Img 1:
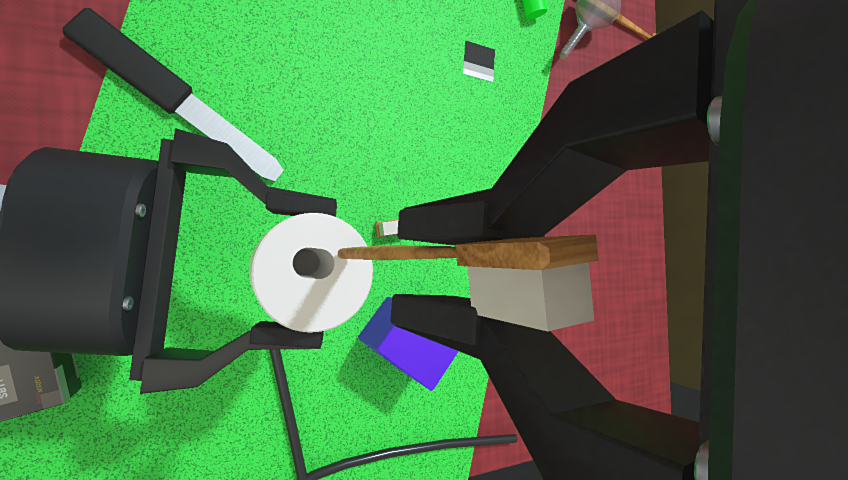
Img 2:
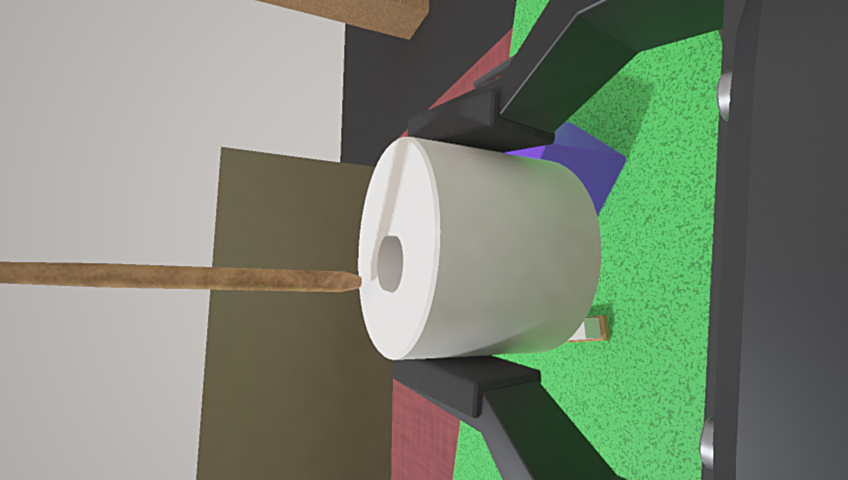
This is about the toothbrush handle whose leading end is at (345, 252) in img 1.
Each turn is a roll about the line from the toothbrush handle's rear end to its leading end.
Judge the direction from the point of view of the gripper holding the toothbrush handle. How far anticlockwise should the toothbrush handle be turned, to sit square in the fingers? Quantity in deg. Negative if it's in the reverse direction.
-11.1
